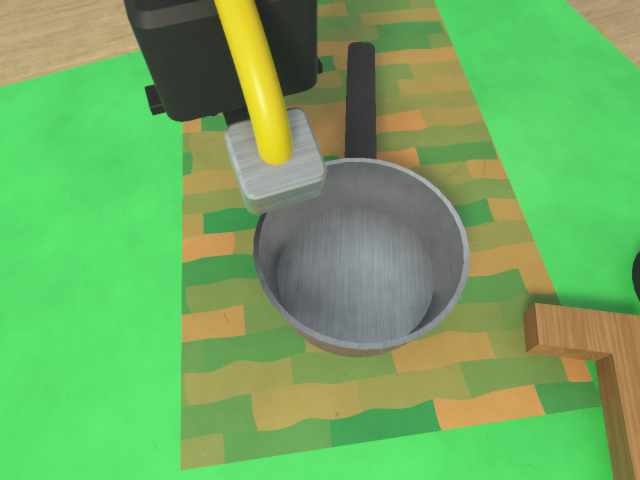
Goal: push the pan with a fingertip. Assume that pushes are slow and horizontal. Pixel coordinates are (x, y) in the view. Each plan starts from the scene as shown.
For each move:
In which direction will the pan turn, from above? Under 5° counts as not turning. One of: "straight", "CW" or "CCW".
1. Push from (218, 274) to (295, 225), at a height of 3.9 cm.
CW
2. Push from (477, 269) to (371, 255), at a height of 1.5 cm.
straight
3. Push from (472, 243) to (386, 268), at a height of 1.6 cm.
CW
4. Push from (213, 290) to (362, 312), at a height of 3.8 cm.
CCW
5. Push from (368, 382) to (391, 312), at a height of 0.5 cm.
CCW
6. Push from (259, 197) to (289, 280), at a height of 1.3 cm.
CCW
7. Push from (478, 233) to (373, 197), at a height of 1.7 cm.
CCW
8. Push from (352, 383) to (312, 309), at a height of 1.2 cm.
CW
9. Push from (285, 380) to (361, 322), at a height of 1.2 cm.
CCW
